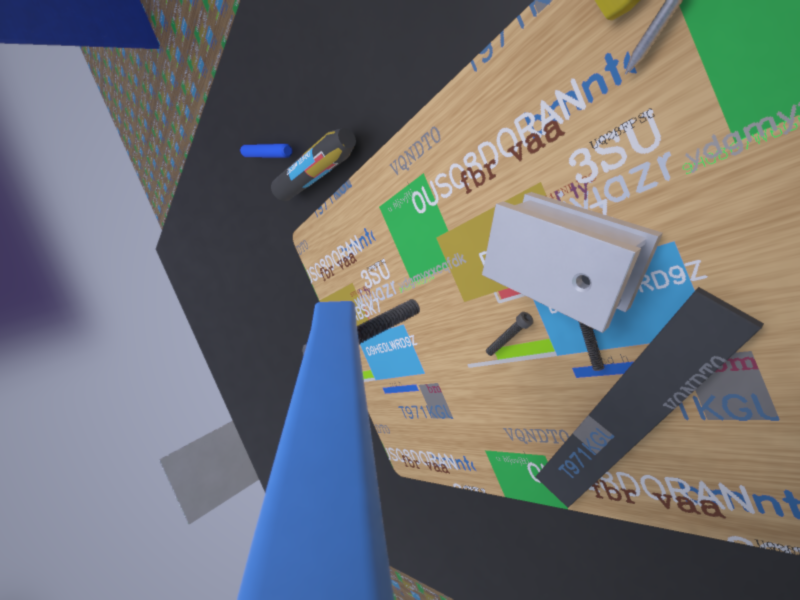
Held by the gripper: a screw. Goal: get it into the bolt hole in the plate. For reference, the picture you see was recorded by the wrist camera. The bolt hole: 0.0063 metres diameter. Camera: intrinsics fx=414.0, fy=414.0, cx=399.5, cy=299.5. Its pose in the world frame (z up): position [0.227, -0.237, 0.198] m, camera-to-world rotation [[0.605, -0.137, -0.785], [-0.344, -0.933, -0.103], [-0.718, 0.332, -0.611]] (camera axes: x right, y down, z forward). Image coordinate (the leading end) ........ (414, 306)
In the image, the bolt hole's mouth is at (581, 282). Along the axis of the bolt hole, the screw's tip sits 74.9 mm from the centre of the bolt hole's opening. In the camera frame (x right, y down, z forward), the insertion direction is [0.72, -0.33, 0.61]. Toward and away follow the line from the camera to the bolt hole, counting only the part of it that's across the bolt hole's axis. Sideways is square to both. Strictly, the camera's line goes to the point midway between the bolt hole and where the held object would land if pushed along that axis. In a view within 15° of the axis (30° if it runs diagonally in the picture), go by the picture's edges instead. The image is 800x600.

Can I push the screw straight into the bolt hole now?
Not yet. Tilt the screw's back end 8° to the near side, pivoting on its leading end. Shift the screw 23.8 mm toward the bottom of the picture and 13.5 mm to the near side. Then guide it straight in.
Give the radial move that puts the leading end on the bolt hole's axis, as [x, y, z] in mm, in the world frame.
[19.4, -19.3, 0.0]
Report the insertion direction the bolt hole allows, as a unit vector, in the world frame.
[0.00, 0.00, -1.00]
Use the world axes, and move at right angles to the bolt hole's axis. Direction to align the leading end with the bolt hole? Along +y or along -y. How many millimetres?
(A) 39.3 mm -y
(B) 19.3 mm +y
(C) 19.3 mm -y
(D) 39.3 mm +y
C
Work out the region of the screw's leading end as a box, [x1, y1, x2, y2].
[409, 298, 420, 313]
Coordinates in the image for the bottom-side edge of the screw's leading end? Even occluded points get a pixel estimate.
(419, 313)
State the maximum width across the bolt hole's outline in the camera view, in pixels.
15 px
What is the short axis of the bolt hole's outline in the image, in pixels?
13 px
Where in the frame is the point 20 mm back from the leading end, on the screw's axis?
(367, 330)
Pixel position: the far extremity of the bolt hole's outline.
(575, 285)
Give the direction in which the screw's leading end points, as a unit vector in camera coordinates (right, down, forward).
[0.78, -0.38, 0.50]
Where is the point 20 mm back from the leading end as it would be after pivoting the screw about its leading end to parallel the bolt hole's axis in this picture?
(371, 327)
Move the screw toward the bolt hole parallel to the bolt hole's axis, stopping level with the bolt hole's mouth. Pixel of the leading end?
(528, 250)
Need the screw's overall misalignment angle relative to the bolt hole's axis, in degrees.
8°
